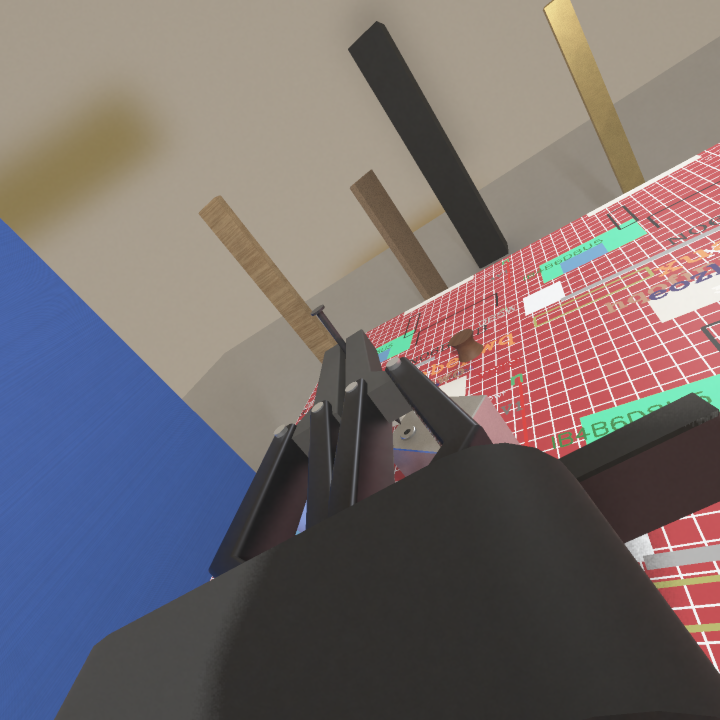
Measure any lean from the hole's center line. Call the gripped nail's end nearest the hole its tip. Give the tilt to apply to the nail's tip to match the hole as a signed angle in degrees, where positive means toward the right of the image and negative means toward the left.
+2°
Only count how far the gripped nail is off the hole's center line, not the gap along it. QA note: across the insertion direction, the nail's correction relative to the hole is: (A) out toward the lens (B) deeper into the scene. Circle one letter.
B
